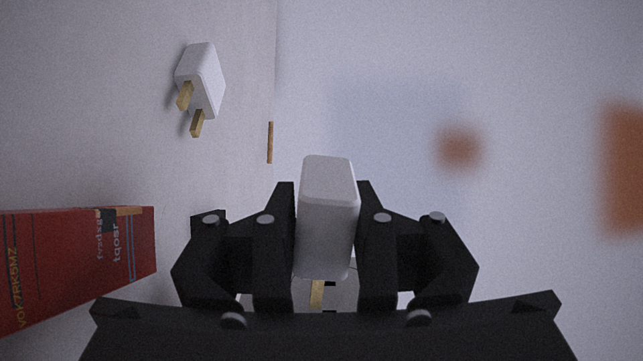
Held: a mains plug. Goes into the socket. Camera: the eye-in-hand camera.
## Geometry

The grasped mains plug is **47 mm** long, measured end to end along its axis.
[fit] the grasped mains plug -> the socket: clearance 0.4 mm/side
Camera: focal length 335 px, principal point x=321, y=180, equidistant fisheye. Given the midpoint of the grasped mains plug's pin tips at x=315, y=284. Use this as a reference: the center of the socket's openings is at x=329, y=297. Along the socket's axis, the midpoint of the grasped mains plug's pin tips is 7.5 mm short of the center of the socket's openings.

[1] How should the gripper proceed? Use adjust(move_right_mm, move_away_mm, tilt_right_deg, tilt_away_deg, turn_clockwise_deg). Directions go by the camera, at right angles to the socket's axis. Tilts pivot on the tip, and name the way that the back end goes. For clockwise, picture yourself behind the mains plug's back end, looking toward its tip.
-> adjust(5.5, 0.0, -7, -1, 1)
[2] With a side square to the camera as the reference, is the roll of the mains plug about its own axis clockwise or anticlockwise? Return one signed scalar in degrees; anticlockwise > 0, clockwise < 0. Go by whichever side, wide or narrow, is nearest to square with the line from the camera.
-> 4
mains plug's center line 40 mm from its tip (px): x=326, y=193
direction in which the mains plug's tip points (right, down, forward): [-0.10, 0.91, 0.40]
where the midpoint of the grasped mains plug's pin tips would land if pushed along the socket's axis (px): x=315, y=297
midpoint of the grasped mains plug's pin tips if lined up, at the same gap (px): x=329, y=284
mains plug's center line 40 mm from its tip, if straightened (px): x=312, y=193
